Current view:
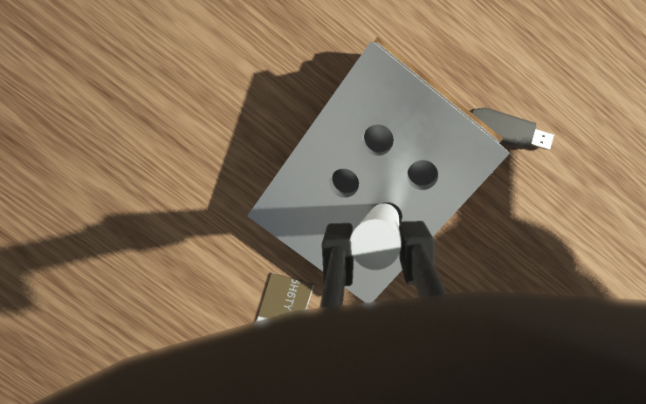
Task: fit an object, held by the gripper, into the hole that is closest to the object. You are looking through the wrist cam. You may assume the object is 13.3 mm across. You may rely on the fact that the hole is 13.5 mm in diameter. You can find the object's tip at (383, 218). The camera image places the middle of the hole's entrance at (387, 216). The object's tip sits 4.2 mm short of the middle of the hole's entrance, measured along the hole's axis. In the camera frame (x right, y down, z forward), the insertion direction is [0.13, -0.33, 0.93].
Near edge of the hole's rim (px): (390, 202)
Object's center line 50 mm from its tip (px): (379, 230)
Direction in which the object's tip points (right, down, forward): [0.09, -0.07, 0.99]
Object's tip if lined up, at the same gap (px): (386, 219)
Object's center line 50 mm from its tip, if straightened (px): (373, 269)
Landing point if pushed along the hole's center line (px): (384, 215)
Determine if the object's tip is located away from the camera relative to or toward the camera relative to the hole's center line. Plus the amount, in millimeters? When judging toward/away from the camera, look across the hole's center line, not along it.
Toward, 0.2 mm
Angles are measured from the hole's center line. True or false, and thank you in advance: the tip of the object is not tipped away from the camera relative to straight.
False
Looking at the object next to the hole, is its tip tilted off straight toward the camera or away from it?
Its tip is tilted off away from the camera.
